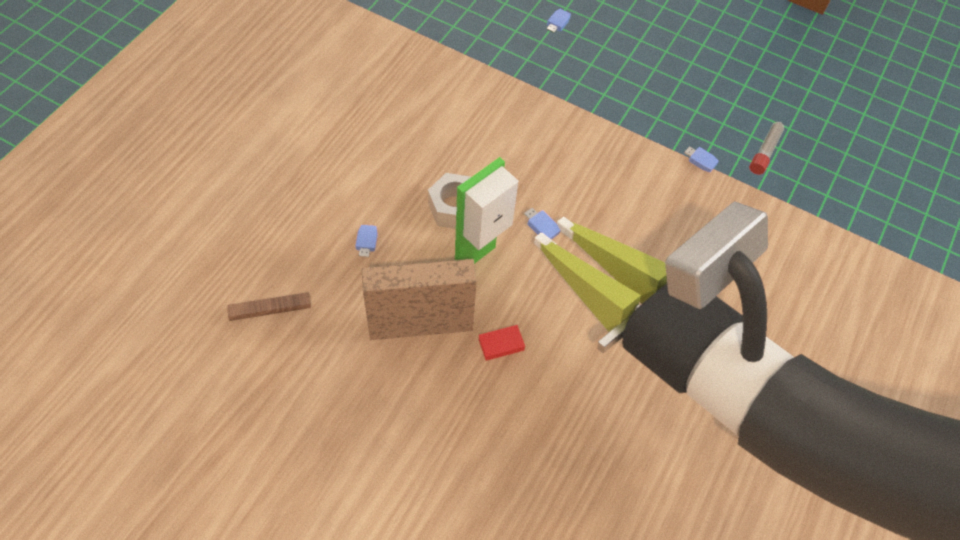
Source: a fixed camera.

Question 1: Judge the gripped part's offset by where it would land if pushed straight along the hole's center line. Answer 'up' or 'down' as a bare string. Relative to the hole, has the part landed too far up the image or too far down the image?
up
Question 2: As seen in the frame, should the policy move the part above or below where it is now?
Below
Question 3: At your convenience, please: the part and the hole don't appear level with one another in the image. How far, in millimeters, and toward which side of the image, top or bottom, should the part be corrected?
Toward the bottom, 19 mm
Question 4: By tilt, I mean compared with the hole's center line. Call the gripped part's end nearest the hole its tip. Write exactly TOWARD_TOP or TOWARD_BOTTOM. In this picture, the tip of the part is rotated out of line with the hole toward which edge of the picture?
TOWARD_TOP
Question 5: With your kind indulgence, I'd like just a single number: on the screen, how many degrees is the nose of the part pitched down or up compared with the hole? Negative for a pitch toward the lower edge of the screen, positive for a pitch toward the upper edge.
+2°
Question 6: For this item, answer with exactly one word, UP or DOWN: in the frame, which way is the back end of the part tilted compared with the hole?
DOWN
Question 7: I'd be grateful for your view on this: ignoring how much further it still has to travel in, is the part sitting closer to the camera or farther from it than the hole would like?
farther
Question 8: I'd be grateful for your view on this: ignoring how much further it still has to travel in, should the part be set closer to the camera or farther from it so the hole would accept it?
closer
